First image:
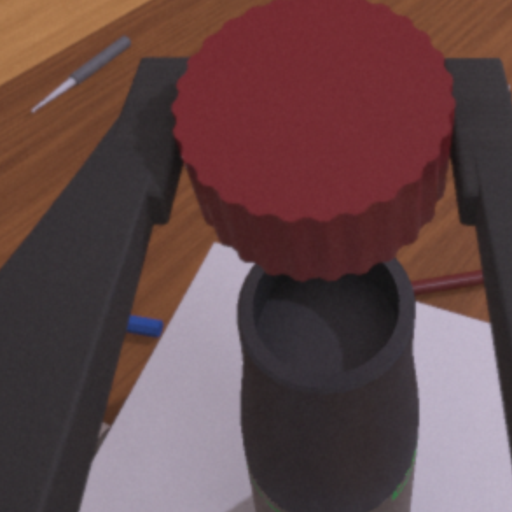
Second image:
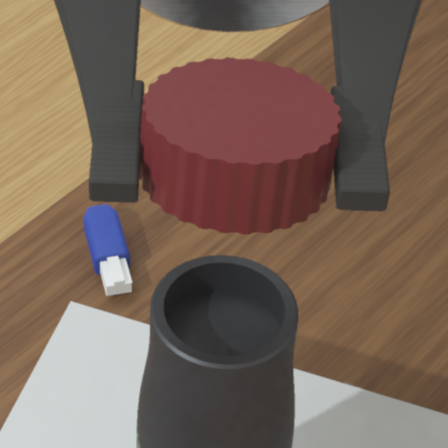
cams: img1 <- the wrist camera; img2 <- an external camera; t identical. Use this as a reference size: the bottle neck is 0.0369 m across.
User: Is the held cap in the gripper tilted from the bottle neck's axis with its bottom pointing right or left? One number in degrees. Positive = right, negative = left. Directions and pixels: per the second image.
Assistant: -1

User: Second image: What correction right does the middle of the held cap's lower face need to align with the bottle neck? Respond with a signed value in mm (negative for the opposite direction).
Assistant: 0

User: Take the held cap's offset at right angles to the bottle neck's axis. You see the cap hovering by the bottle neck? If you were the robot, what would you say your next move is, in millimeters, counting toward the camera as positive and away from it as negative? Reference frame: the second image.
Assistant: +1 mm

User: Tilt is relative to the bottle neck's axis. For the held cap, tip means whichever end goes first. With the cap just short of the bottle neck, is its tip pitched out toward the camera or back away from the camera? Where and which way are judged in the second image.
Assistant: Out toward the camera
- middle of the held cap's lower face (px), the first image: (321, 158)
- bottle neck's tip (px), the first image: (326, 301)
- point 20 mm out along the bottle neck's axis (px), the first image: (324, 241)
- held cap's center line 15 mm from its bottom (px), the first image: (315, 105)
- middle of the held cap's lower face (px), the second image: (233, 175)
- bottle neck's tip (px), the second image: (224, 307)
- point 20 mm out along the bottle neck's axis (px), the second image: (228, 253)
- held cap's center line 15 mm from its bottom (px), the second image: (239, 119)
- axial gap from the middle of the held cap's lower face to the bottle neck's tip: 45 mm
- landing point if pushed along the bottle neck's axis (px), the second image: (223, 304)
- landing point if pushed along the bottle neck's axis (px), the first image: (326, 307)
